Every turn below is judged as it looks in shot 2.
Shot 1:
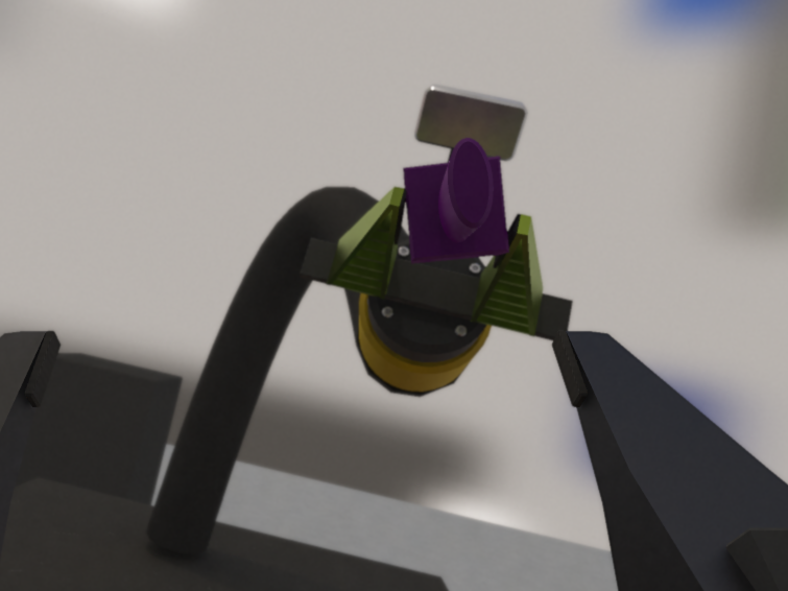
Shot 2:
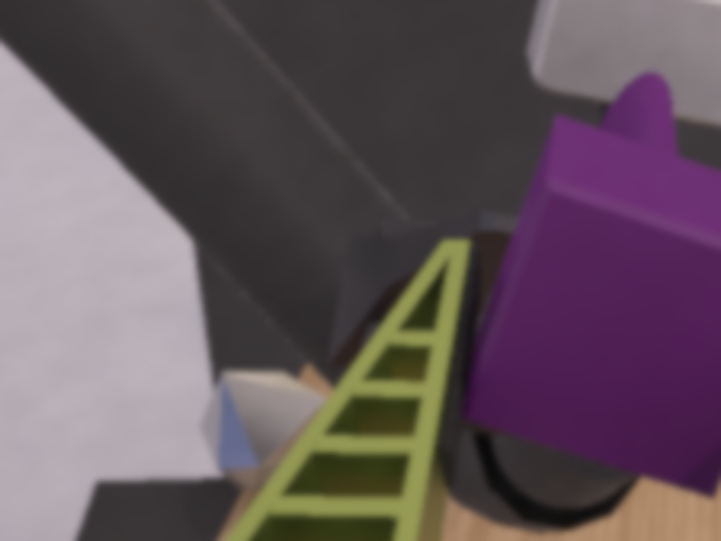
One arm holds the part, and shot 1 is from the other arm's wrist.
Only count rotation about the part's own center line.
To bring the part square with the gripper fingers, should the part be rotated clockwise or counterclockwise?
counterclockwise
